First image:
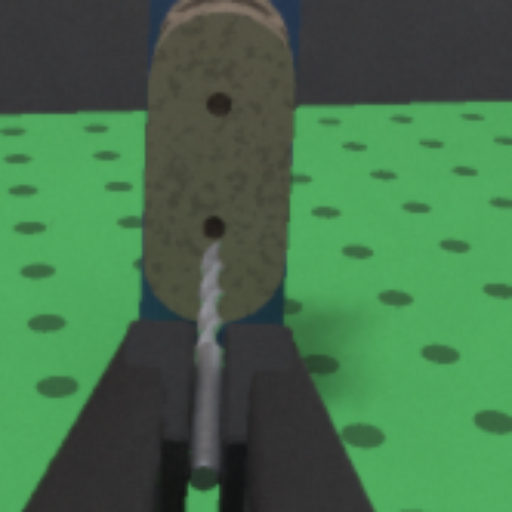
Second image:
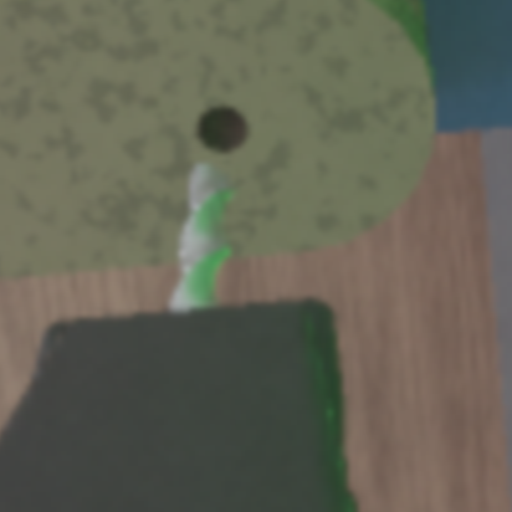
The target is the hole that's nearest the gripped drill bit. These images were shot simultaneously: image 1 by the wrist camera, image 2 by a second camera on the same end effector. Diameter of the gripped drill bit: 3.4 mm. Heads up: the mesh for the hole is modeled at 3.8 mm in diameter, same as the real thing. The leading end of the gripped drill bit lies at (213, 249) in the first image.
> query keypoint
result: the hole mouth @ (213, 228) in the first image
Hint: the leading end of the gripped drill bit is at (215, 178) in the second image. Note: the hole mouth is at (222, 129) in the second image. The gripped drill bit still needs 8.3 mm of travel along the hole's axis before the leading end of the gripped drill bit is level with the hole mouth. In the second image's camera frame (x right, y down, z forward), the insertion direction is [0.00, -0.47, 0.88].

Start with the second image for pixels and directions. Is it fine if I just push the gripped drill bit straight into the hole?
Yes. It's lined up and straight, so push it straight in.
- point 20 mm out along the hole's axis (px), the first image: (211, 284)
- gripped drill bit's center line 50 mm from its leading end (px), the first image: (205, 441)
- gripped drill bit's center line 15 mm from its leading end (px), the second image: (201, 287)
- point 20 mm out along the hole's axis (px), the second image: (205, 263)
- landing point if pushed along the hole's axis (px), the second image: (221, 127)
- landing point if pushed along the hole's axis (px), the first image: (214, 227)
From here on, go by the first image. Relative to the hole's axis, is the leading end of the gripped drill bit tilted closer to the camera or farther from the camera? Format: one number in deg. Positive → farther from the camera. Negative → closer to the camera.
0
